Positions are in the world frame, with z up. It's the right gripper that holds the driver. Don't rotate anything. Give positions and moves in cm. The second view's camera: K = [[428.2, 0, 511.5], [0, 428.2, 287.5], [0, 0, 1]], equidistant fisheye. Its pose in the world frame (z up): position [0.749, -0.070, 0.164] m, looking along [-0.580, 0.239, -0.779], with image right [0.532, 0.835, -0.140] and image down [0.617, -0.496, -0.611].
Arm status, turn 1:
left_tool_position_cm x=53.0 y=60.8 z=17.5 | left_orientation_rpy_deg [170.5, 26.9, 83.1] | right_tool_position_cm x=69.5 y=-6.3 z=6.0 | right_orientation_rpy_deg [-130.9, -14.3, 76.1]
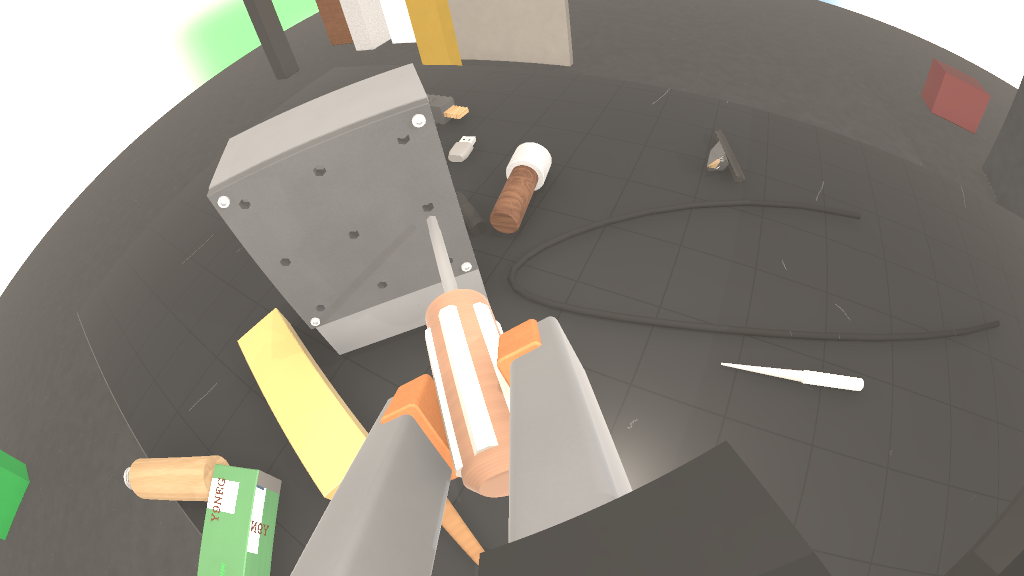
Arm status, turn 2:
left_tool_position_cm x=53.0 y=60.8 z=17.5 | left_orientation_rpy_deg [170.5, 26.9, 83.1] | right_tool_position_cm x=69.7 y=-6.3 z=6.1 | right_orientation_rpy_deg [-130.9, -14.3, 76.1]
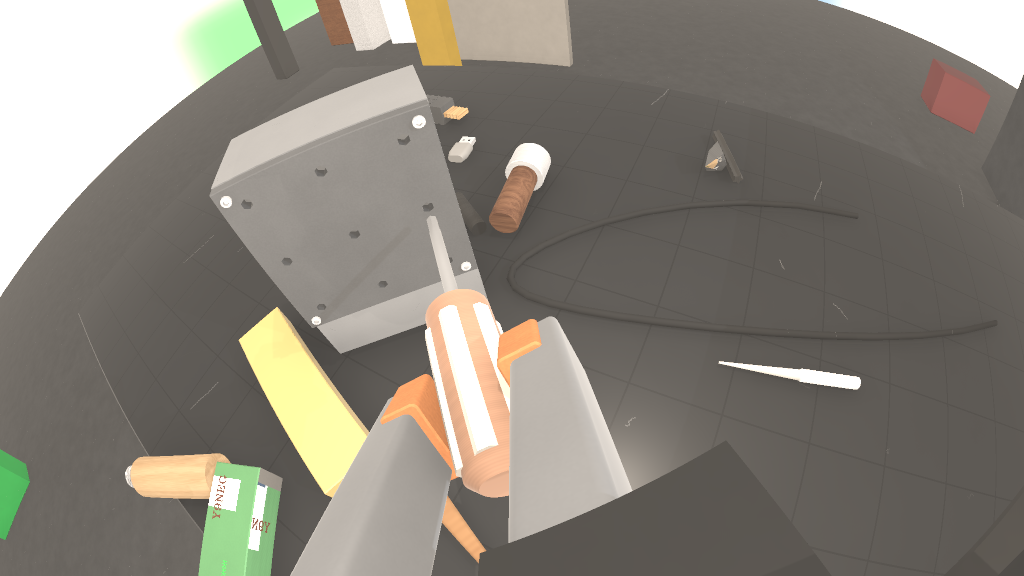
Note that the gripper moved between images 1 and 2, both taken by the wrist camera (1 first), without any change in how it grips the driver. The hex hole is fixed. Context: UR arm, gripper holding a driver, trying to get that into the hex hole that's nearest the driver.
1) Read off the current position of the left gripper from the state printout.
x=53.0 y=60.8 z=17.5
